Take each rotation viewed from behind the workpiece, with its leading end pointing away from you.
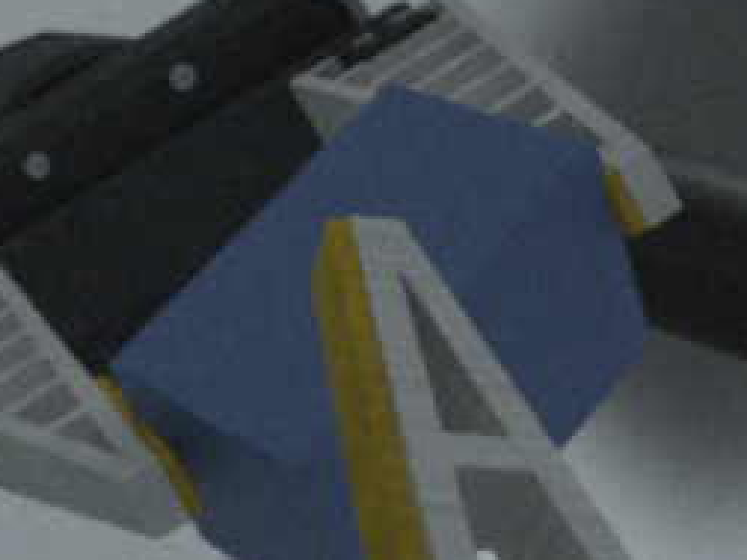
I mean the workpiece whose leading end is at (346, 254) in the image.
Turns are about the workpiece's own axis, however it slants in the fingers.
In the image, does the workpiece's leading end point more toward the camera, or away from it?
toward
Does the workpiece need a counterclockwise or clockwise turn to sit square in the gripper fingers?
counterclockwise
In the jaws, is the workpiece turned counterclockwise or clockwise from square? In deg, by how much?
clockwise, 18°
